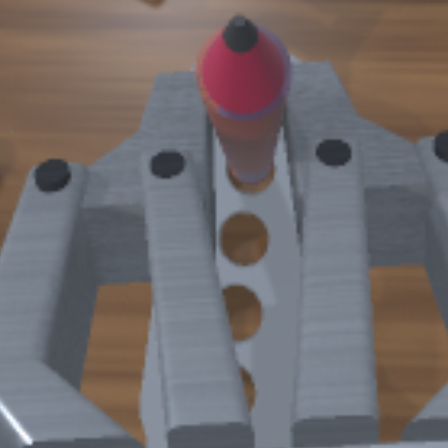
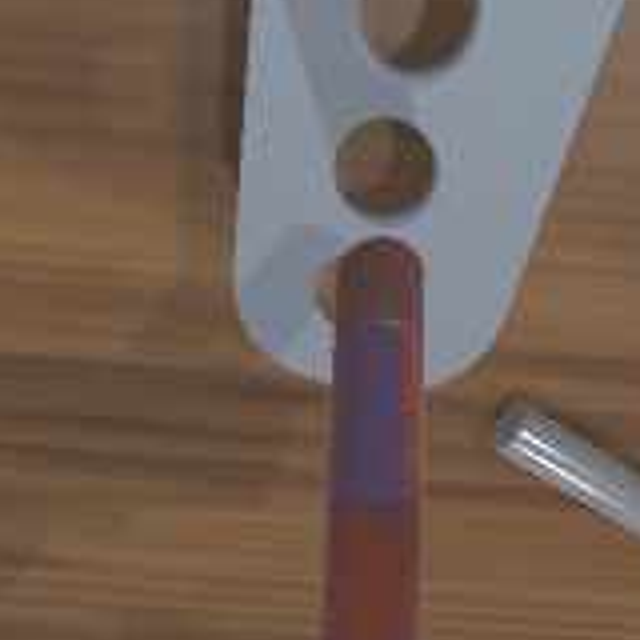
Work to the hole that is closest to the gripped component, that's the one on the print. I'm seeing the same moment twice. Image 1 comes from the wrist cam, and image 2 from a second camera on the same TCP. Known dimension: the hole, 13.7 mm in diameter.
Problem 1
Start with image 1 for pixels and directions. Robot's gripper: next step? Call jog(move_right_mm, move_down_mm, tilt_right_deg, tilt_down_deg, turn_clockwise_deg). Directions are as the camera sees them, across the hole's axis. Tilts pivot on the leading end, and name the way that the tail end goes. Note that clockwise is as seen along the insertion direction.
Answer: jog(0.0, 0.2, 0, 0, 0)
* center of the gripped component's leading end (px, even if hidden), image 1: (250, 162)
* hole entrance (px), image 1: (251, 168)
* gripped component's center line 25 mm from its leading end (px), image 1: (250, 153)
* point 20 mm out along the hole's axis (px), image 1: (250, 162)
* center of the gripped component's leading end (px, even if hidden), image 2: (380, 273)
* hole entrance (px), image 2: (383, 176)
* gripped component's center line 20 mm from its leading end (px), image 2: (377, 395)
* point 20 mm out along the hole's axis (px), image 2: (380, 289)
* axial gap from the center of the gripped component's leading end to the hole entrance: 17.1 mm
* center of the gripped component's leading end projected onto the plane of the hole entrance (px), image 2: (383, 177)
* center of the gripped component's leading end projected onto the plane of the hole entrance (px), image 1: (251, 167)
